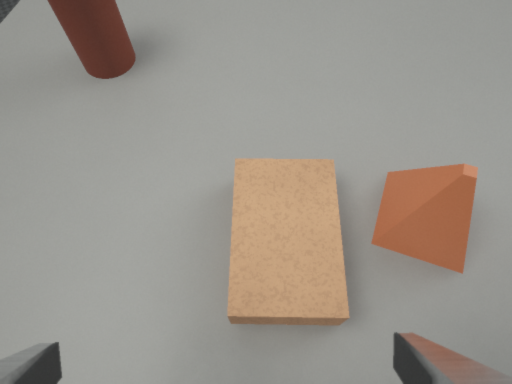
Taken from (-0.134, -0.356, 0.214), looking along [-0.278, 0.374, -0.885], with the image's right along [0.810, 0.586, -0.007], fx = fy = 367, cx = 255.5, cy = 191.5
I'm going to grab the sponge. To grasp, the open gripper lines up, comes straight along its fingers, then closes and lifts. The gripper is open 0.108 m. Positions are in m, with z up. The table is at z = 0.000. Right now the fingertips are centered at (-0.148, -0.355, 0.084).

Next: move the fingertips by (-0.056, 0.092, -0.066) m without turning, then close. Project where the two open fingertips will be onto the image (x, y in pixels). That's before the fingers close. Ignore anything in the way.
(168, 176) and (342, 172)

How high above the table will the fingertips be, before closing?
0.018 m

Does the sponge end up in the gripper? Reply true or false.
true

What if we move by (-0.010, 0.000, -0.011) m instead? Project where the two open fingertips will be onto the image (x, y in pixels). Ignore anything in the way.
(56, 342) and (357, 334)

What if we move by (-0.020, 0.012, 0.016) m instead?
(24, 281) and (369, 272)

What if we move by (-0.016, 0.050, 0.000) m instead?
(133, 217) and (411, 210)

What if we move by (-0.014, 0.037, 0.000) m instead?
(113, 246) and (402, 238)

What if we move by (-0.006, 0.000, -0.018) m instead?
(74, 352) and (363, 344)

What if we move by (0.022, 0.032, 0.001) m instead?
(176, 317) and (496, 309)
